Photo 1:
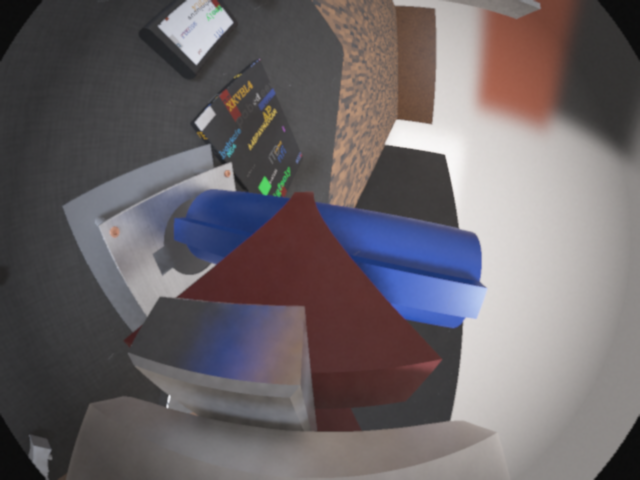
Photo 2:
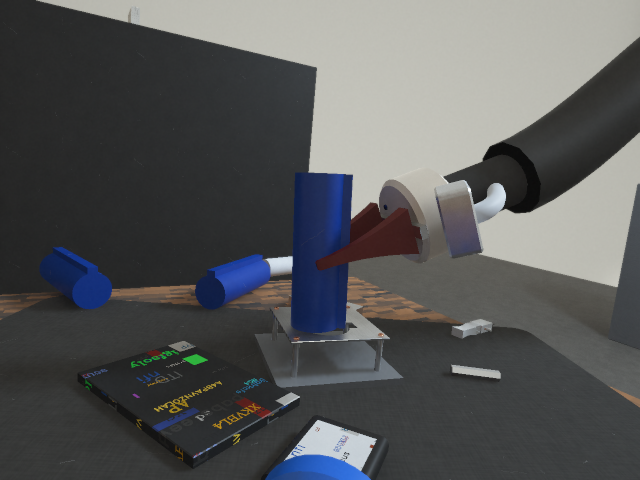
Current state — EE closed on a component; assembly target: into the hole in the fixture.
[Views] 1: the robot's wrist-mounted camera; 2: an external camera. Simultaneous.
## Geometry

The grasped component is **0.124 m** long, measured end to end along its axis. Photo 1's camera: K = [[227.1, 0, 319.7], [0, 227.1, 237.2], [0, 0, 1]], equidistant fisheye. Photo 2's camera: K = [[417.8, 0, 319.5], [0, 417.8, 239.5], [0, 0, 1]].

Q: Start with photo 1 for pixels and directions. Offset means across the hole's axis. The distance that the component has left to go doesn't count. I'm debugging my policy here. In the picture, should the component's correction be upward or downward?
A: Downward
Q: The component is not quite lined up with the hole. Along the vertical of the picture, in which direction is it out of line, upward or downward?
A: Upward
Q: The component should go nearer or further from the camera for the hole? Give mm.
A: Nearer, 6.1 mm.
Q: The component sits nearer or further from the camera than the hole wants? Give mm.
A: Further, 6.1 mm.
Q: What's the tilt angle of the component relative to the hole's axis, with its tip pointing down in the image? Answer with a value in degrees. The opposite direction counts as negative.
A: +0.9
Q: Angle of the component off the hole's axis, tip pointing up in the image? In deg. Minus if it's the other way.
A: -0.9
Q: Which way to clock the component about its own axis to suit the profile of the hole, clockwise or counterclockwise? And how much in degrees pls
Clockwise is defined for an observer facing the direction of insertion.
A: Counterclockwise, 23.2 deg
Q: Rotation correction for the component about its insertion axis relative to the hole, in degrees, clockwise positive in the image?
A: -23.2
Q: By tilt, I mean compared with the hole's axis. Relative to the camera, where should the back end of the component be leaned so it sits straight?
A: Toward the camera
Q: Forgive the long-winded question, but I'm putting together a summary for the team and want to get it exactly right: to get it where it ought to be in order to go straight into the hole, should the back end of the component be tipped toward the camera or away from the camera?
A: Toward
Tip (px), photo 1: x=211, y=224
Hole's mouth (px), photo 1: x=196, y=237
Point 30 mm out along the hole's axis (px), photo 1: x=236, y=250
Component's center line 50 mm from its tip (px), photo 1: x=291, y=243
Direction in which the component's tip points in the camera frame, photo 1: [-0.94, -0.19, 0.29]
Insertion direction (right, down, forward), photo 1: [-0.92, -0.20, 0.34]
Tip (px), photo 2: x=314, y=324
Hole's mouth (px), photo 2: x=324, y=326
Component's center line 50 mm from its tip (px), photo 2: x=316, y=265
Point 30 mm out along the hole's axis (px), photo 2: x=327, y=291
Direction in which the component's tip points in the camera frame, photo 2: [-0.04, 0.99, 0.14]
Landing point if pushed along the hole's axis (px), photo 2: x=314, y=327
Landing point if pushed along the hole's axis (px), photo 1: x=208, y=223
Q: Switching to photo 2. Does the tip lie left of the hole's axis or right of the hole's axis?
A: Left
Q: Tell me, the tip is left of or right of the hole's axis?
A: Left
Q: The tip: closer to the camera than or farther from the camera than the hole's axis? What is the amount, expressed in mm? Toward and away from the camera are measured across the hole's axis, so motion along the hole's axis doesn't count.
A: Closer, 6.2 mm
